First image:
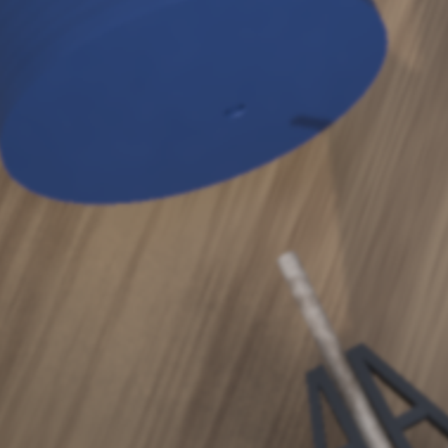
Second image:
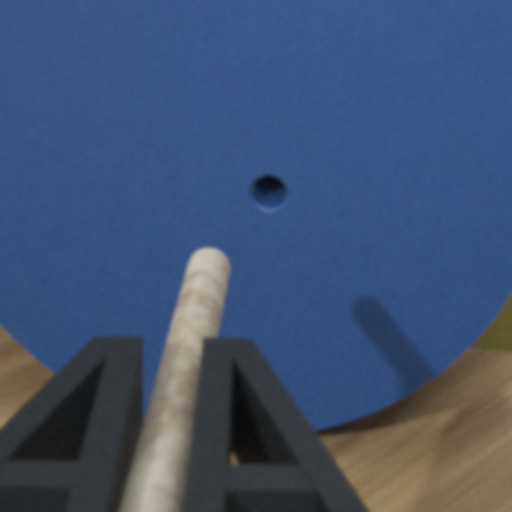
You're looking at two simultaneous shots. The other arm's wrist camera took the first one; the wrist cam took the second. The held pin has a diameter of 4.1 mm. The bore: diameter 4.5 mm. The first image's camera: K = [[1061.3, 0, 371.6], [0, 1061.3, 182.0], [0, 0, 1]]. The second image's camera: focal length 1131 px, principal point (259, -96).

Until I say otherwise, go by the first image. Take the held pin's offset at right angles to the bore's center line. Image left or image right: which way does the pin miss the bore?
Image left
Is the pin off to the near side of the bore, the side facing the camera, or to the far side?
near
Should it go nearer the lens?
No
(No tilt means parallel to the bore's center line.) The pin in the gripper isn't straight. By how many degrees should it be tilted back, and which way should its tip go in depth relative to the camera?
3°, tip toward the camera
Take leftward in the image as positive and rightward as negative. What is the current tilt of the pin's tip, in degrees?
4°
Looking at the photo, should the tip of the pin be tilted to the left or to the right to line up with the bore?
To the right.
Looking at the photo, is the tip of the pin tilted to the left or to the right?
To the left.
